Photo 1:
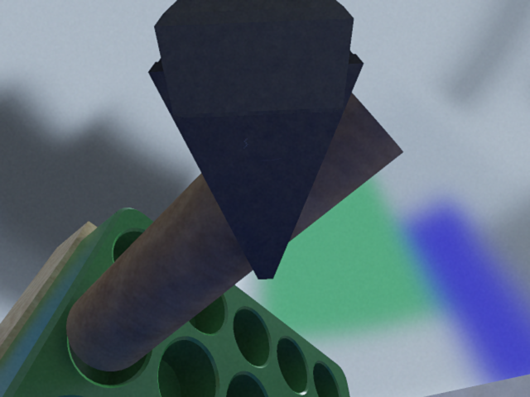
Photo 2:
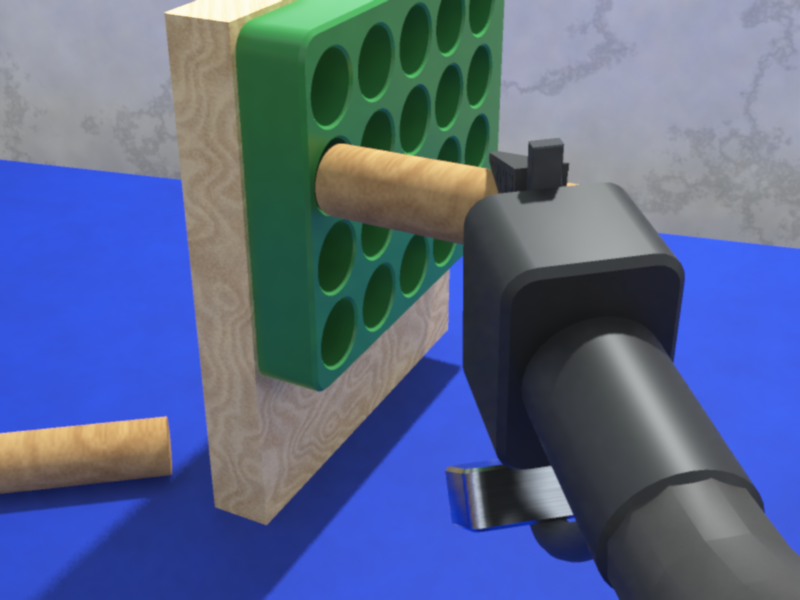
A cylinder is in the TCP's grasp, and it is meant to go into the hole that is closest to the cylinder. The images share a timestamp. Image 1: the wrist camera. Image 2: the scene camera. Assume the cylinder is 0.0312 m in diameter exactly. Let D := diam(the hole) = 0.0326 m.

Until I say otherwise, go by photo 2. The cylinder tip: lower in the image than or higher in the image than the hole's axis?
lower
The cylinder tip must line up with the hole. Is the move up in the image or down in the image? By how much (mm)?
1.6 mm up
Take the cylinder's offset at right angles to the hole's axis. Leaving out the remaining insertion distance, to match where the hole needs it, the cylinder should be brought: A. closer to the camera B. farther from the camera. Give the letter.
B
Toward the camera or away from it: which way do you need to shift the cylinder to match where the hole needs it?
Away
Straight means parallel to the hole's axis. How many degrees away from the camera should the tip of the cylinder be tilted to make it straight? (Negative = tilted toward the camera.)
-7°
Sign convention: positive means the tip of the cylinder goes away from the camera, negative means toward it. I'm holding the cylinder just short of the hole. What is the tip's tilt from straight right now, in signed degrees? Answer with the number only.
7
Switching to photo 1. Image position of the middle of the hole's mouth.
[114, 336]
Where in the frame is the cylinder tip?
[111, 327]
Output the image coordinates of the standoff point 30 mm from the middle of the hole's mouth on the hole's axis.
[167, 304]
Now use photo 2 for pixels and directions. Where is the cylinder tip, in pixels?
[337, 180]
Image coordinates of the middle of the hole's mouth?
[335, 175]
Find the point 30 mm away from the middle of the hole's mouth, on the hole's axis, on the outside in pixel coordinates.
[397, 188]
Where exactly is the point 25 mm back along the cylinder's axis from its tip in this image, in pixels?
[386, 189]
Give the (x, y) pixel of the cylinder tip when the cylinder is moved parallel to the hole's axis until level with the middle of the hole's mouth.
[330, 178]
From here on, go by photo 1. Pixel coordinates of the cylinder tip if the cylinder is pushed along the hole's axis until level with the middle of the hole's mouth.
[105, 330]
